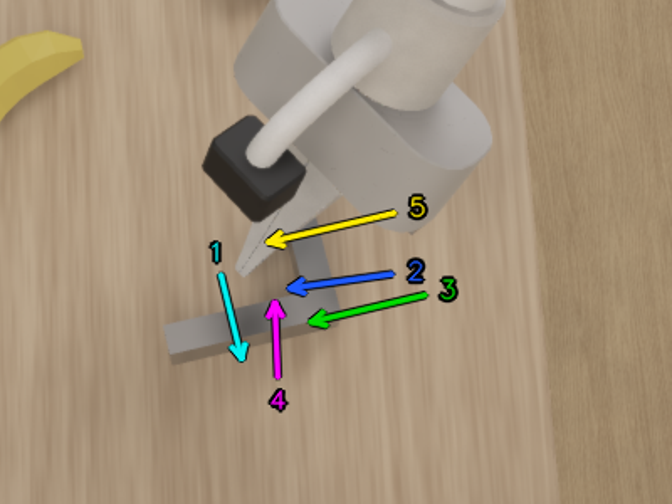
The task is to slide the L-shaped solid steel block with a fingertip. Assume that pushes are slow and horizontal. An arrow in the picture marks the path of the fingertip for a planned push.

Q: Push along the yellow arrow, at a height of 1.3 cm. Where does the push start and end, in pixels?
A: From [393, 213] to [269, 242]

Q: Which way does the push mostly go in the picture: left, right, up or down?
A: left

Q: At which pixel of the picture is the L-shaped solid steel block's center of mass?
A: [273, 290]

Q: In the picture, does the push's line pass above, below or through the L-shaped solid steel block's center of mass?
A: Above it

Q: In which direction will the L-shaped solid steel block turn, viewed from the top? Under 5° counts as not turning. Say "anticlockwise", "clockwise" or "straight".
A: anticlockwise
